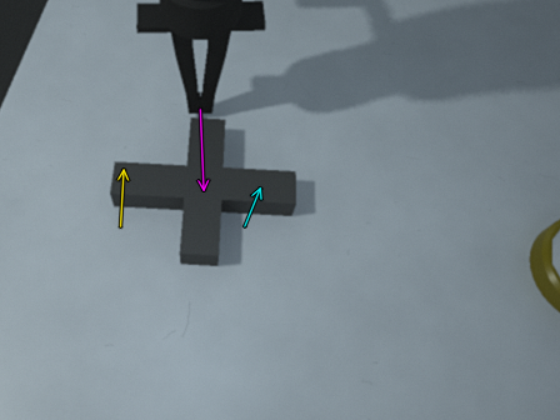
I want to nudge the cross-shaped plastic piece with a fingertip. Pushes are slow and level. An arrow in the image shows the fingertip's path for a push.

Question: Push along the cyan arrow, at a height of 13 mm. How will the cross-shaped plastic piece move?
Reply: It slides, and turns counterclockwise by about 15° (seen from above).
